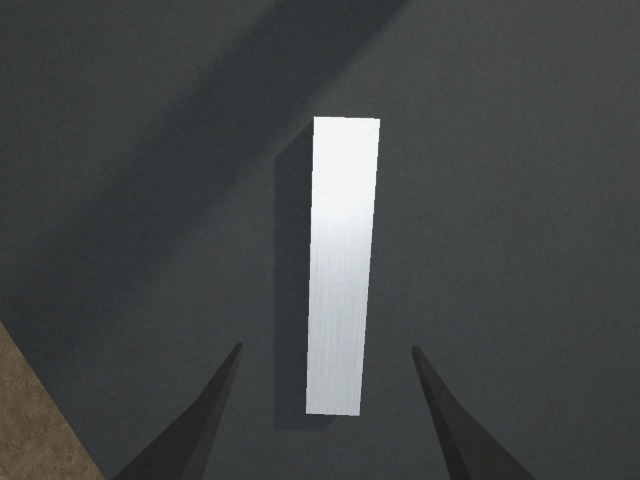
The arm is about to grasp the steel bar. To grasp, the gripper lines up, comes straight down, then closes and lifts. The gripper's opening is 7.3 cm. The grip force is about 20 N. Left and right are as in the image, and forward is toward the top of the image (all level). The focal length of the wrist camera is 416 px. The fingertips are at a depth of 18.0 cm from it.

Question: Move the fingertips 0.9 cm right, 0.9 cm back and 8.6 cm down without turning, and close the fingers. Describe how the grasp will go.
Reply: The fingers miss it, and close on air.

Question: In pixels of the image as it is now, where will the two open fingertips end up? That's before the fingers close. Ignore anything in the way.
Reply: (284, 290) and (399, 291)

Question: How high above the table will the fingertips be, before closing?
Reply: 2.7 cm

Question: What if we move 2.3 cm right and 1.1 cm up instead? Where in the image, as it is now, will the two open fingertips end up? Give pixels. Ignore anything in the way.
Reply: (293, 362) and (473, 364)

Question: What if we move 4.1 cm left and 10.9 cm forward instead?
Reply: (115, 80) and (315, 80)
